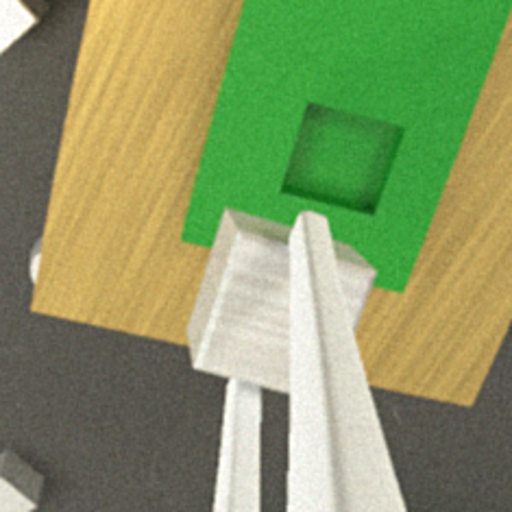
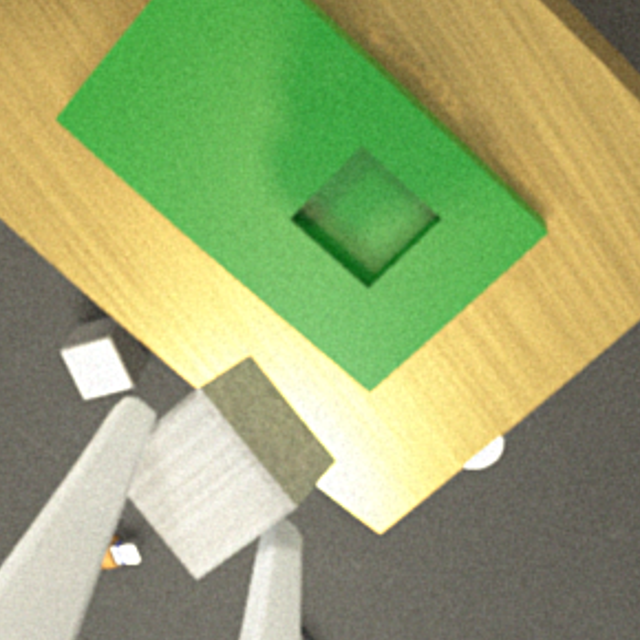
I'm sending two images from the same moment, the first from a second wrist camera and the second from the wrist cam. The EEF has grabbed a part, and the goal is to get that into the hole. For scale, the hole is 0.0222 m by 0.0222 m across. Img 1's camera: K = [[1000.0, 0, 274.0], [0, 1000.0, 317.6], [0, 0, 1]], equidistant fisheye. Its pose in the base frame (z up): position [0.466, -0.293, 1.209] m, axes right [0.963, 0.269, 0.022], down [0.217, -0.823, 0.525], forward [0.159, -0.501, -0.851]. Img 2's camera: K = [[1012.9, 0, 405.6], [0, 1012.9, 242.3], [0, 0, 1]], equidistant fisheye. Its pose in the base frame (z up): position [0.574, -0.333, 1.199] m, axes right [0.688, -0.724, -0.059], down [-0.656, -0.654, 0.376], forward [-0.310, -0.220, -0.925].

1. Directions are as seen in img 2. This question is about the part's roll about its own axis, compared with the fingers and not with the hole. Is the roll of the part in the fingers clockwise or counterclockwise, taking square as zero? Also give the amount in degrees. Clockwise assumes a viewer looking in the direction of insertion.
clockwise, 1 degree
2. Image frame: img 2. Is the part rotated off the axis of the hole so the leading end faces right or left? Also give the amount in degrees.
right, 14 degrees
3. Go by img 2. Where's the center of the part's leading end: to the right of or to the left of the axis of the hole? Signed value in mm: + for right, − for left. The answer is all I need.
-7.6
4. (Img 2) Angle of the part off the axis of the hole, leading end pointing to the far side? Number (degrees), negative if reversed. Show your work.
Leading end at (249, 442)
20 mm back along its center line: (195, 488)
If it were straight, that would be at (222, 520)
The difference has a component of 18.0 px to the near side
At about 5.52 px/mm, that's 18.0 / 5.52 = 3.3 mm
Its back end leans asin(3.3 / 20) = 9° that way, so its leading end points to the far side
Answer: 9
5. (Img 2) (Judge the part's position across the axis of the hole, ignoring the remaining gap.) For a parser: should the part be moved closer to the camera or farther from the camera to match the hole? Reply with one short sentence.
It should be moved closer to the camera.
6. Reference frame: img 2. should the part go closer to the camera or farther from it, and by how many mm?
closer to the camera, 16.3 mm
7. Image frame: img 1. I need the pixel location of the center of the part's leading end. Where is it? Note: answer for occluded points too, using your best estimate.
(267, 286)
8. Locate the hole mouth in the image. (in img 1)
(342, 160)
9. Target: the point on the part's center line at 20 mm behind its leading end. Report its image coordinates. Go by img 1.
(286, 321)
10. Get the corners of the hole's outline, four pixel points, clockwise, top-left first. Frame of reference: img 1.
(307, 101), (406, 127), (374, 216), (279, 192)
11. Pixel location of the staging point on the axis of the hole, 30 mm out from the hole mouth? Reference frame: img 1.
(355, 220)
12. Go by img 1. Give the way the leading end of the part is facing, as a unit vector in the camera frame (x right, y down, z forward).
[-0.14, -0.28, 0.95]
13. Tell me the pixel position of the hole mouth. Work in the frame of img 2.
(365, 219)
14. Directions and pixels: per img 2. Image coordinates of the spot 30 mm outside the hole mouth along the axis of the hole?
(348, 279)
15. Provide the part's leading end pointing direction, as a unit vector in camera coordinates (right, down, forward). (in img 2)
[0.23, -0.14, 0.96]
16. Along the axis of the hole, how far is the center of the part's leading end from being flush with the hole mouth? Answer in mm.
63.1 mm
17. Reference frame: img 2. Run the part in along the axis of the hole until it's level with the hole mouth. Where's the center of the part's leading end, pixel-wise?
(308, 276)
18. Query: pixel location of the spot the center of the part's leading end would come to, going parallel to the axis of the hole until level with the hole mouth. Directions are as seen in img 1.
(262, 141)
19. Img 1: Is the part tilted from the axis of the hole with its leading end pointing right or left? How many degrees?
left, 9 degrees
